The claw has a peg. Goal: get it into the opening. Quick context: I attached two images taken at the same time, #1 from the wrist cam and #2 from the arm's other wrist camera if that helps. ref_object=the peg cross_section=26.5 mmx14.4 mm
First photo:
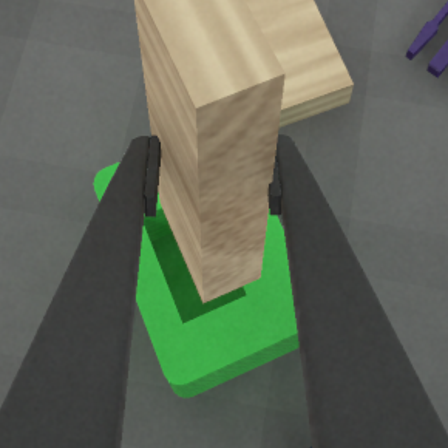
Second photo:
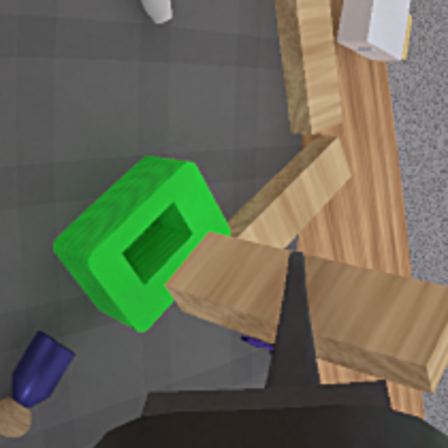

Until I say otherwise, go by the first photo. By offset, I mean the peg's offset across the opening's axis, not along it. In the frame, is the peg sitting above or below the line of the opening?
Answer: Below

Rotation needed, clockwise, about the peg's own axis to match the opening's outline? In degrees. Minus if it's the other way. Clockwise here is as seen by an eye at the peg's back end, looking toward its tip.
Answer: 1

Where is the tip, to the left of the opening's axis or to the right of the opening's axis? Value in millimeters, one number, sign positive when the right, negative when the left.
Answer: 5.1

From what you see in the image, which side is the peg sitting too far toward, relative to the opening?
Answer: The right

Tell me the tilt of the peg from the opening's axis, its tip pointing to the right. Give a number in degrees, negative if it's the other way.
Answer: -2

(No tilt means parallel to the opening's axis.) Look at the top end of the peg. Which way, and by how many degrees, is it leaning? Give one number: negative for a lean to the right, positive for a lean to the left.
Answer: -2°

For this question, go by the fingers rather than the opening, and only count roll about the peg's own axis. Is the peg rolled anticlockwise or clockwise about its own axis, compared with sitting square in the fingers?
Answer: anticlockwise

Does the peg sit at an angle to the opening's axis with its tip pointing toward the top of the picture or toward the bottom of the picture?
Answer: down
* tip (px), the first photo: [209, 239]
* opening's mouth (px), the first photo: [192, 255]
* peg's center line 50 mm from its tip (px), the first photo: [207, 148]
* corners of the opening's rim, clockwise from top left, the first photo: [140, 216], [201, 191], [246, 295], [182, 323]
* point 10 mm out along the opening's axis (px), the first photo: [190, 245]
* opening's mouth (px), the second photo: [158, 243]
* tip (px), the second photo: [195, 271]
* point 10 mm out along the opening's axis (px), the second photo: [174, 248]
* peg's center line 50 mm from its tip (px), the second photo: [311, 305]
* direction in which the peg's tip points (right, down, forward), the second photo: [-0.82, -0.14, 0.55]
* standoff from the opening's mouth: 23.6 mm
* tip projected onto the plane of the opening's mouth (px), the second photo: [156, 257]
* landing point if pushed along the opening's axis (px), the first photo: [212, 263]
